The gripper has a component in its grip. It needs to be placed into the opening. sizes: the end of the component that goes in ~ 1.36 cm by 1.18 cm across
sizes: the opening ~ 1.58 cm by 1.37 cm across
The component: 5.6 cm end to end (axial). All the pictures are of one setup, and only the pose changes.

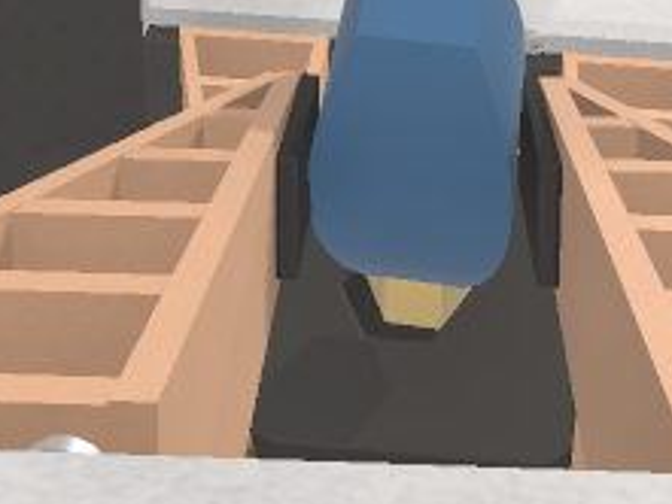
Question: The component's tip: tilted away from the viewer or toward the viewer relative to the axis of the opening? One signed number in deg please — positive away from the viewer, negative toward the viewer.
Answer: 0

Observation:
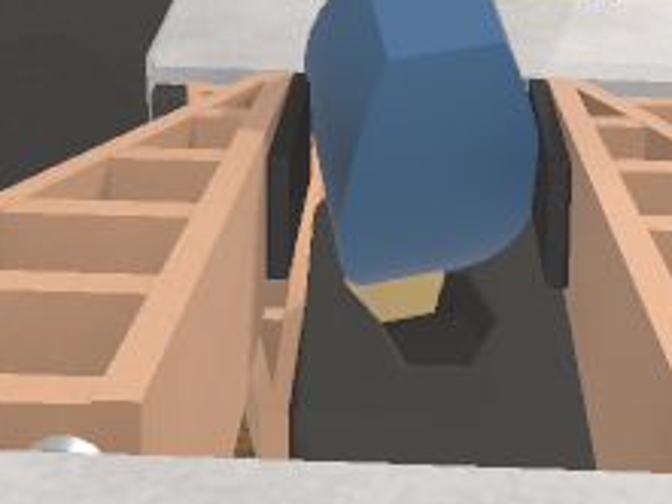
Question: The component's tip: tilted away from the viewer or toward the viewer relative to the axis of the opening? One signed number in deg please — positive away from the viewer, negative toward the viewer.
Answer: 6

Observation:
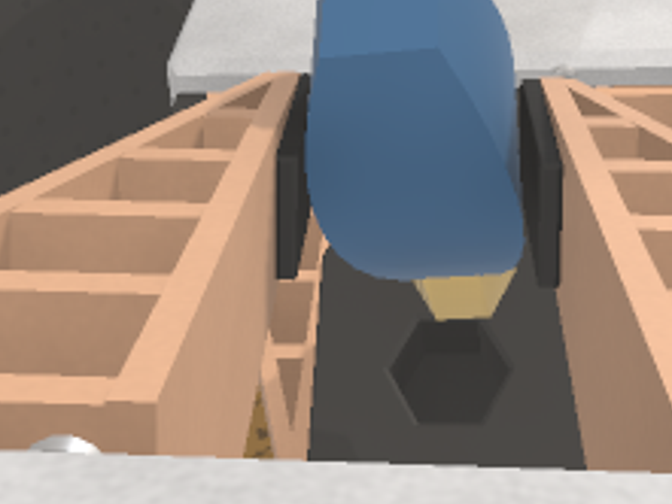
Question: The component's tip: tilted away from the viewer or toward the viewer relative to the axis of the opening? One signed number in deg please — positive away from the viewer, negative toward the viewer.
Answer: 1

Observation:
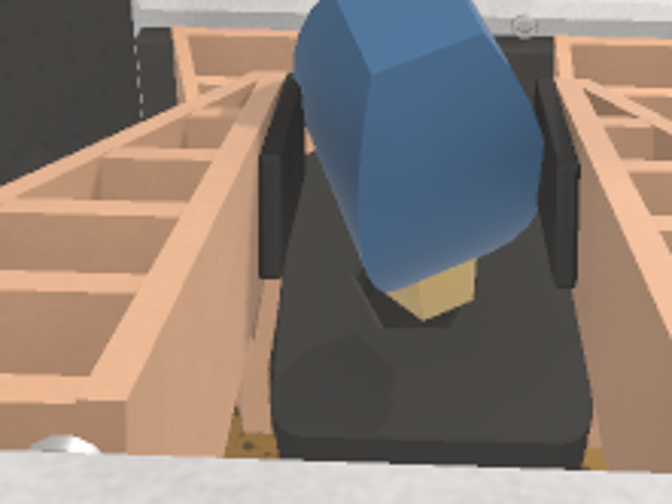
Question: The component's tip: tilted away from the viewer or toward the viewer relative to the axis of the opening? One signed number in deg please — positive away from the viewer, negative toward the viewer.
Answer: 3

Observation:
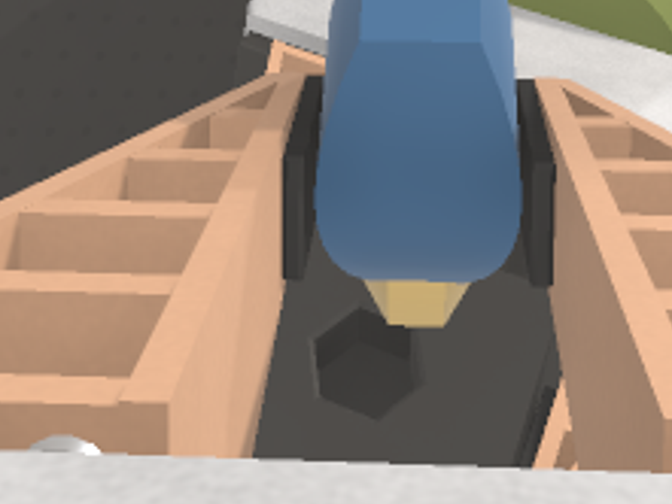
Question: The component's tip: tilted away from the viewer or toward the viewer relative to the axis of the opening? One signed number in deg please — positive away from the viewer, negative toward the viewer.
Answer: 0

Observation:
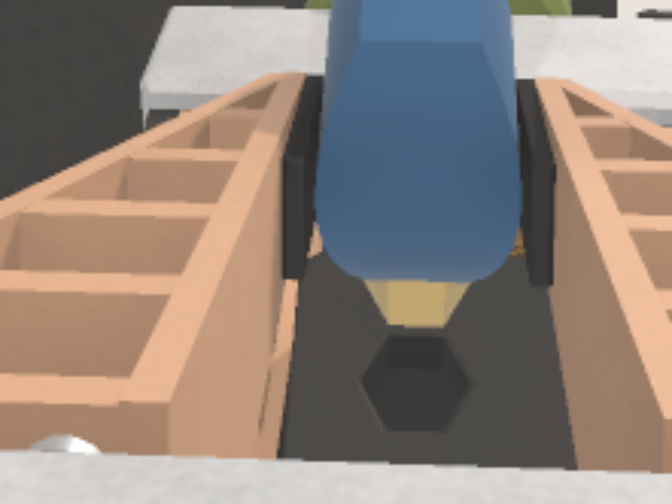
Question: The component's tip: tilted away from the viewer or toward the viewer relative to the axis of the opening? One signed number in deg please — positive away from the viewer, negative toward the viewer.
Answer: 0

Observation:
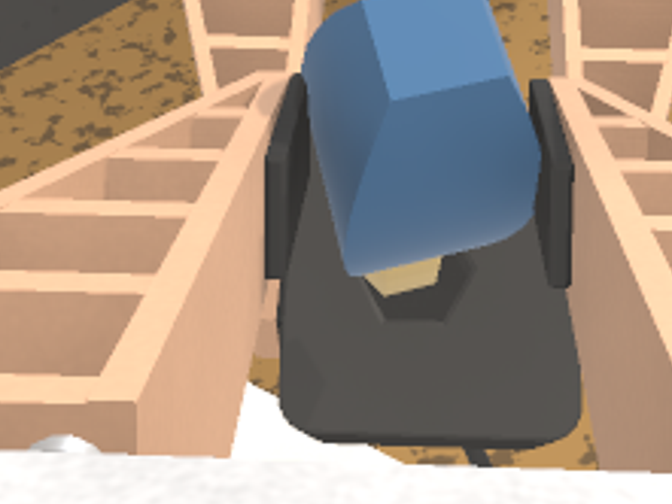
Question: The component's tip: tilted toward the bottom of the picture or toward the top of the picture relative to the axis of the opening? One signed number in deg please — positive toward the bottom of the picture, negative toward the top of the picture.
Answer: 11
